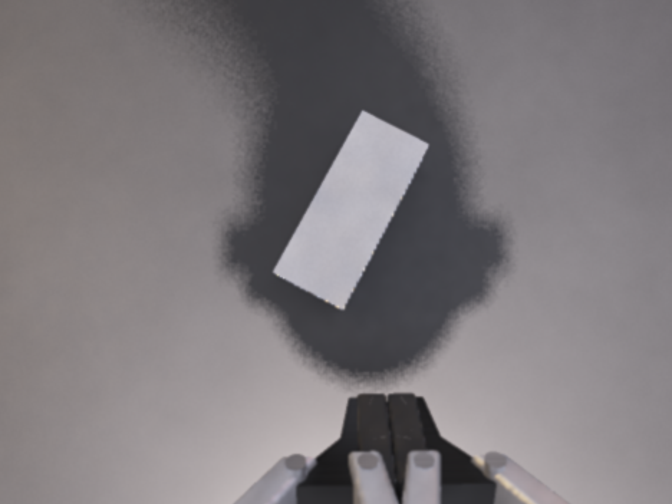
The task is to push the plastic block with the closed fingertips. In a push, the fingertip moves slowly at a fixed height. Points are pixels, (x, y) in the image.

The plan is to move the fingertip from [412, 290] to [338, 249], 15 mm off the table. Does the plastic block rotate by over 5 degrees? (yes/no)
yes
